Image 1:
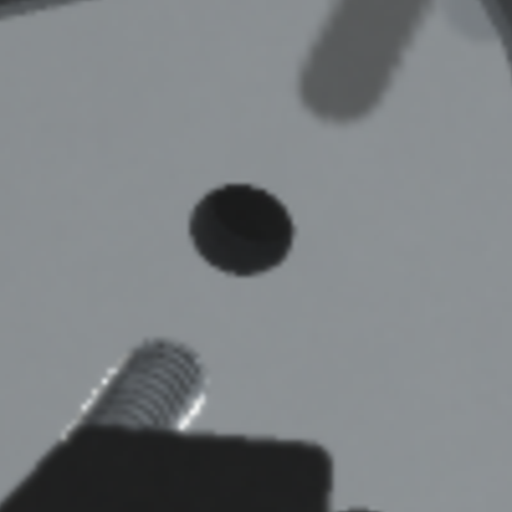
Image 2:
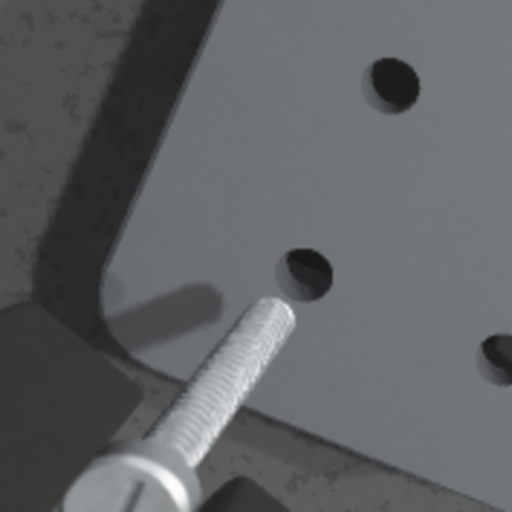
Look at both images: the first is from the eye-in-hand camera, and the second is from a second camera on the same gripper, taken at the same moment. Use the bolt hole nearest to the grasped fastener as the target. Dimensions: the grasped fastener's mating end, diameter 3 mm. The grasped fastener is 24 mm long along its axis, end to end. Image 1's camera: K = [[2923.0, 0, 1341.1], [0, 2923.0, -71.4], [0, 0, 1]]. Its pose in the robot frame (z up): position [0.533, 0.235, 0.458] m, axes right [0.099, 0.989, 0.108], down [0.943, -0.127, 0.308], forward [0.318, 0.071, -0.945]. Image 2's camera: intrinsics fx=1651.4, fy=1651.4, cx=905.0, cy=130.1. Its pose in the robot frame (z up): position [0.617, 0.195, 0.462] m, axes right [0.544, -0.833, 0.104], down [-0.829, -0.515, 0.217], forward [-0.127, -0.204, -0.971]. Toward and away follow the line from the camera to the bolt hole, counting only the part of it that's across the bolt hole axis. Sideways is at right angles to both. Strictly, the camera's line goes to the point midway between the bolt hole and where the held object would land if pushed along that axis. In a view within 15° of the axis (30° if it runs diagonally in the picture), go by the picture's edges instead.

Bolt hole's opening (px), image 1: (241, 230)
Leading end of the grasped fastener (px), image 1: (164, 376)
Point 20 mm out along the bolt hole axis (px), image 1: (79, 496)
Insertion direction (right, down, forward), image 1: [-0.11, -0.31, 0.95]
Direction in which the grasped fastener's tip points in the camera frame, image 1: [-0.09, -0.26, 0.96]
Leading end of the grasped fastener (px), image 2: (270, 318)
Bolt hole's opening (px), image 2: (304, 275)
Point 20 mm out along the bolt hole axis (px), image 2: (210, 387)
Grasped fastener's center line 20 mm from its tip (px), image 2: (151, 476)
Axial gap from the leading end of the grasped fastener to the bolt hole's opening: 10.4 mm
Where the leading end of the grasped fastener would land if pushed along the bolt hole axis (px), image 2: (312, 266)
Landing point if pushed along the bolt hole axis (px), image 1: (240, 250)
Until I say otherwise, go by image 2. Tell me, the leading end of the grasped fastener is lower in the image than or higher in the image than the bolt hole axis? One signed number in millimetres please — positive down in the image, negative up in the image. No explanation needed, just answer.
-0.5
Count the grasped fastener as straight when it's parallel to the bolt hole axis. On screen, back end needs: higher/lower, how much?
Higher, 3°
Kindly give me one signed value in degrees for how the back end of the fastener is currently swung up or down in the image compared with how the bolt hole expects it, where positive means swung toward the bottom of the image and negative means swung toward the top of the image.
+3°
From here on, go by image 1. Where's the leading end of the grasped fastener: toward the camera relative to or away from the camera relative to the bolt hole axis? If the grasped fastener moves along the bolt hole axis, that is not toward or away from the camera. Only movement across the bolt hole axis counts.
Away
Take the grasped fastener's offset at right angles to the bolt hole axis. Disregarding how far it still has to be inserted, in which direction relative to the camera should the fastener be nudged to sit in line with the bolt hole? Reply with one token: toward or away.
toward
